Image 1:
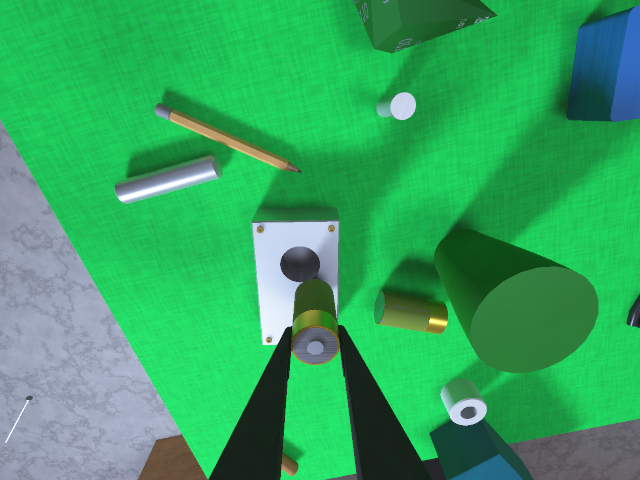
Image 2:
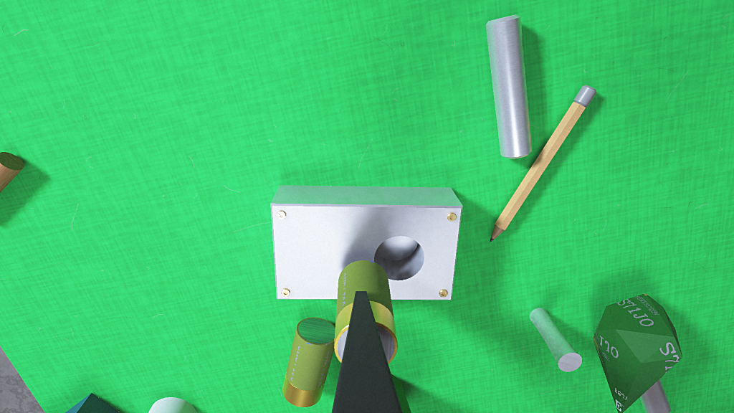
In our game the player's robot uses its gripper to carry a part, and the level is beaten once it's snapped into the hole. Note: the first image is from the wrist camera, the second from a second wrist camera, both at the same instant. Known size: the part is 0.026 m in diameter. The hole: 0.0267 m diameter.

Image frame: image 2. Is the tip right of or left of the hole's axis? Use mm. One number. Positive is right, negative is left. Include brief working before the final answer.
Tip at (363,281), hole at (399,258)
Gap along the axis ≈ 8.6 mm
Pushed straight in, it lands at (362,273)
Its miss has a component of 37.8 px left
Scale that way ≈ 1.87 px/mm
Offset = 37.8 / 1.87 = 20.2 mm
Answer: -20.2
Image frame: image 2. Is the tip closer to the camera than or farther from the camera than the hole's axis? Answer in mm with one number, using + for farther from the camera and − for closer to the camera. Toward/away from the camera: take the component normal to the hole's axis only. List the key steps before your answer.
Image 2: tip at (363,281), hole at (399,258)
Image 1: tip at (314,295), hole at (300,264)
Let g be the gap along the axis, d the offset away from image 2's camera, and s the offset to the right in image 2
s ≈ -20.2 mm
In image 2 it looks 8.0 mm out along the axis: 0.49 g + 0.87 d + 0.08 s = 8.0
In image 1 it looks 20.1 mm out along the axis: 0.44 g - 0.2 d - 0.88 s = 20.1
Solving: g = 8.2 mm, d = 6.4 mm
Answer: 6.4
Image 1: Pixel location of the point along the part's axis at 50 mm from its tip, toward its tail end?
(315,346)
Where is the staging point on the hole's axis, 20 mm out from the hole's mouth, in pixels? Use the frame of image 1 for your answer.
(299,279)
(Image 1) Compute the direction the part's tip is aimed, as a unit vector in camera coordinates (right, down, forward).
[-0.03, -0.37, 0.93]
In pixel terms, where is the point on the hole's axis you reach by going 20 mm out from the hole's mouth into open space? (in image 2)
(403,278)
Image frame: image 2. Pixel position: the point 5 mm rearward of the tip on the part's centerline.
(363,287)
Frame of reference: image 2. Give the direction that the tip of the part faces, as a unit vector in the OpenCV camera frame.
[-0.03, -0.37, 0.93]
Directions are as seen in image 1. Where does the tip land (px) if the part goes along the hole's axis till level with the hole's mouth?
(314,289)
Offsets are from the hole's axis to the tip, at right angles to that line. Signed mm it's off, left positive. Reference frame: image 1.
-9.7 mm
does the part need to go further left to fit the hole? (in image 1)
yes
